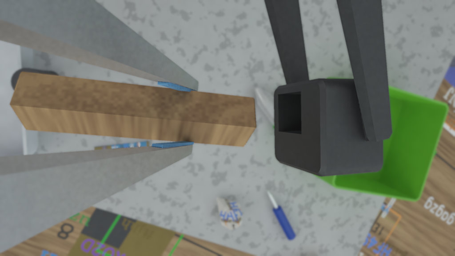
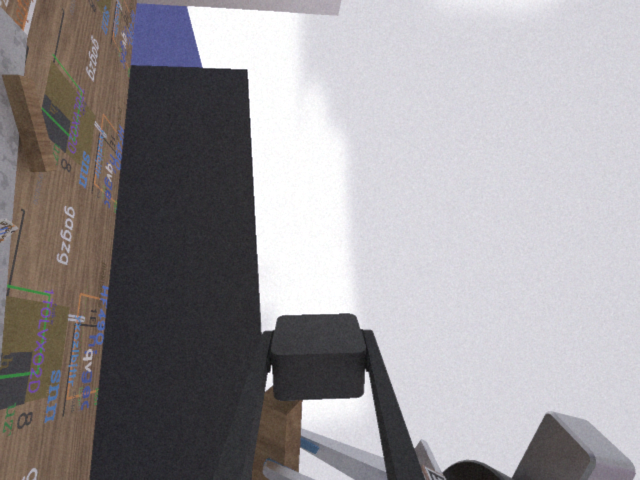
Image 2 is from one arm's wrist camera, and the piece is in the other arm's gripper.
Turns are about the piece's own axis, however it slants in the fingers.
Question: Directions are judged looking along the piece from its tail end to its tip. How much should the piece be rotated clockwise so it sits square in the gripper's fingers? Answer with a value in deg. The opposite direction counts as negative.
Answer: 30.0

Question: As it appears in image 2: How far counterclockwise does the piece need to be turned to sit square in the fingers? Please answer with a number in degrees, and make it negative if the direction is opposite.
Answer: 30.0

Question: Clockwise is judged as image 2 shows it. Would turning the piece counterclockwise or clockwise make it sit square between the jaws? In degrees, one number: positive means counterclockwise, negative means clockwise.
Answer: 30.0
